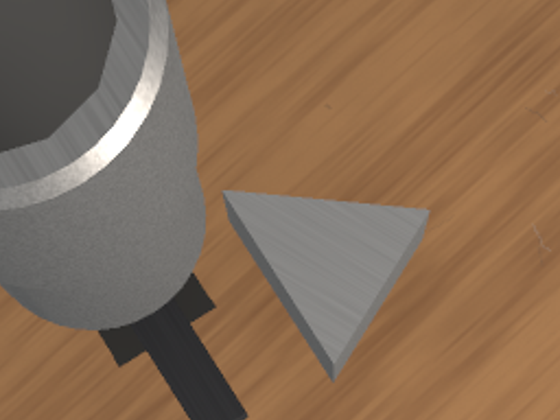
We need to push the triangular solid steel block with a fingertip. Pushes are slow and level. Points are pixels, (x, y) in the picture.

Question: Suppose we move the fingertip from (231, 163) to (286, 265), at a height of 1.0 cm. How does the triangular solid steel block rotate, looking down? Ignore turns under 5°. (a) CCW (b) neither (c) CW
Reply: a
